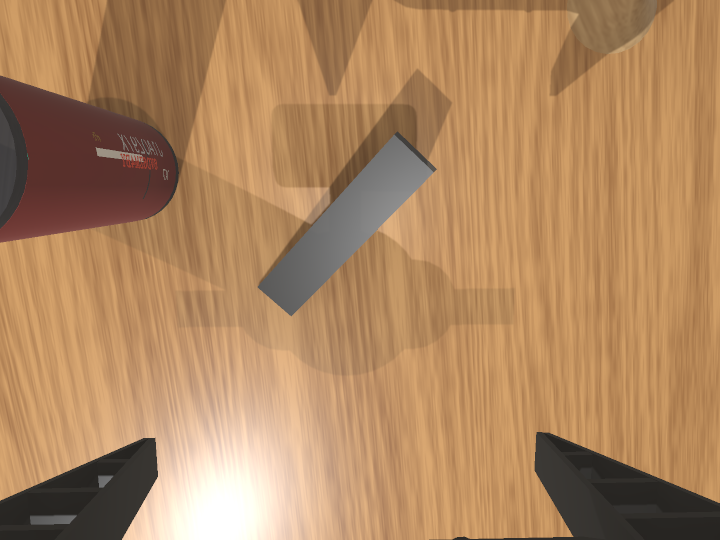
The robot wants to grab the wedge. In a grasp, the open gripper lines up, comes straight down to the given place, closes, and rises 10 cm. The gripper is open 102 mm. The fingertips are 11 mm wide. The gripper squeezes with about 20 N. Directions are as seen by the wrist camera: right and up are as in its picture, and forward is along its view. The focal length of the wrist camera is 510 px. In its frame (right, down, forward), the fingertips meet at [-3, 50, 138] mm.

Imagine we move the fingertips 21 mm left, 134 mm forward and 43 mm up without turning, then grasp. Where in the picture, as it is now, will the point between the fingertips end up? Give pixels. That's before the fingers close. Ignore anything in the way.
[313, 283]

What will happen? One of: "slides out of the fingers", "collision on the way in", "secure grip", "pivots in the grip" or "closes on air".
slides out of the fingers

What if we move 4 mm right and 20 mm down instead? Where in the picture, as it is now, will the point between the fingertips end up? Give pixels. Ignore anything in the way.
[364, 530]

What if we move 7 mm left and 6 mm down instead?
[323, 477]
